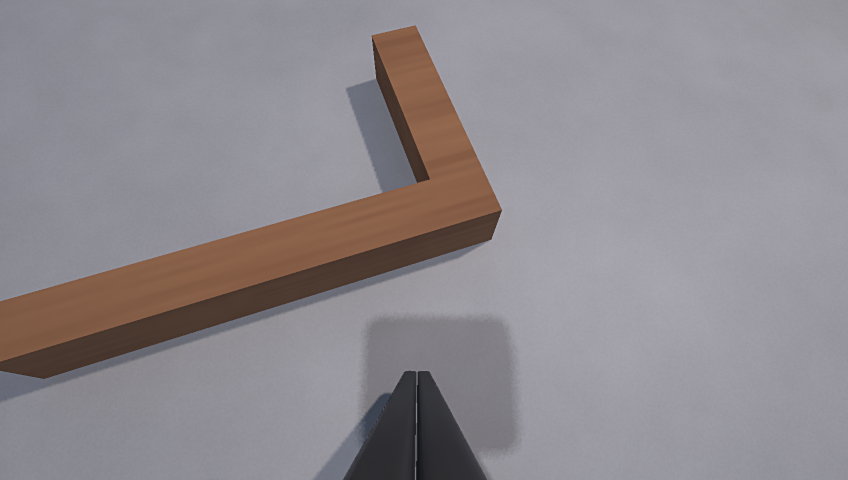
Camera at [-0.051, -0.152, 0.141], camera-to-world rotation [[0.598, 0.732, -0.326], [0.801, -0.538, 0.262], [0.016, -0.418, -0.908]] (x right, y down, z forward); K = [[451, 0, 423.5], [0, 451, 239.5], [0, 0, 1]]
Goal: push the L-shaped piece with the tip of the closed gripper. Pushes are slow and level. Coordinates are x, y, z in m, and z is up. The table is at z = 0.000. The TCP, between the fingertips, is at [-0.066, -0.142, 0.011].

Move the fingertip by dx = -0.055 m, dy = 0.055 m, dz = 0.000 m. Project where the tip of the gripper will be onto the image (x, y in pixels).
[449, 150]

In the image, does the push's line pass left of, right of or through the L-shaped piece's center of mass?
Right of it

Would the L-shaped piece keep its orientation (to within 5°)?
No

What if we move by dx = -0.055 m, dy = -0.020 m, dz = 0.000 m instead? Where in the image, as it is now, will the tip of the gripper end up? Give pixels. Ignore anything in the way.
[256, 269]

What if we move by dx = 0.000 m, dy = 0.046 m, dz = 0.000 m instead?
[539, 283]

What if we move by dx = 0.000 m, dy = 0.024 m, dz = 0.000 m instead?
[482, 327]
